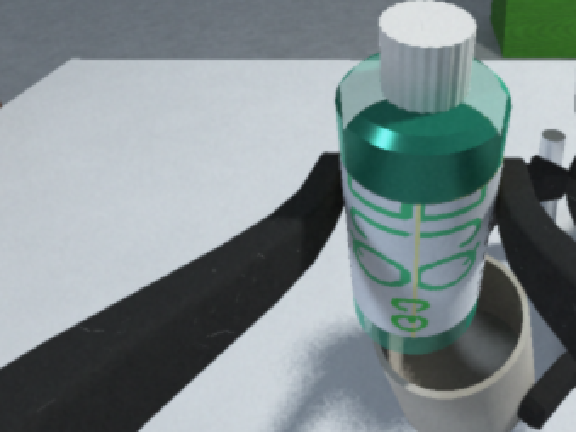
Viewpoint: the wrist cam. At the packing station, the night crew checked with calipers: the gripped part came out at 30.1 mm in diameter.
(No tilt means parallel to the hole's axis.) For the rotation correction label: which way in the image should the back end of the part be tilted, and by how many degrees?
Left, 11.3°
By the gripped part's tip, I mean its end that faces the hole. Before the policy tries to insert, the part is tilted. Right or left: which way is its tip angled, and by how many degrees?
Left, 11.3 degrees
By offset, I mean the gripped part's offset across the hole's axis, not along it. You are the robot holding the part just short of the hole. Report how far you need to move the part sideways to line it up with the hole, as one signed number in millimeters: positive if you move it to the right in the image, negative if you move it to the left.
+7 mm
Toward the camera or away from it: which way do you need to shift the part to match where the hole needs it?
Toward
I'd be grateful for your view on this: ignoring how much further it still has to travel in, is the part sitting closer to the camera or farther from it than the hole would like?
farther
